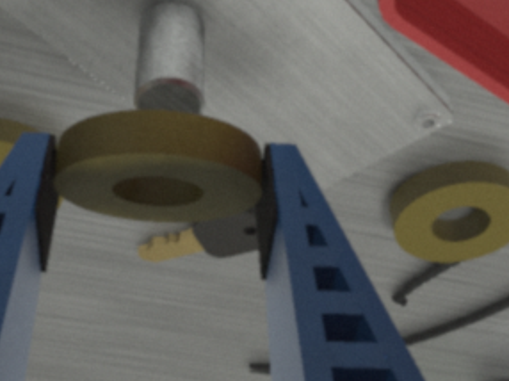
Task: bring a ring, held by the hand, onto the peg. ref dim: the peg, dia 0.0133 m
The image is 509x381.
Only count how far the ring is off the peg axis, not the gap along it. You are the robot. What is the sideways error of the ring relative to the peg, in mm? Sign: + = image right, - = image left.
-1.3 mm

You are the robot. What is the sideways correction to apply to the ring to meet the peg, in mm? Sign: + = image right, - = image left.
+1.3 mm

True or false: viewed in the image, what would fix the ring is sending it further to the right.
True

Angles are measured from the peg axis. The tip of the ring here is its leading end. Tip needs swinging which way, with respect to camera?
Away from the camera.

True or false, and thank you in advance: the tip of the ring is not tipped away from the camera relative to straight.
True
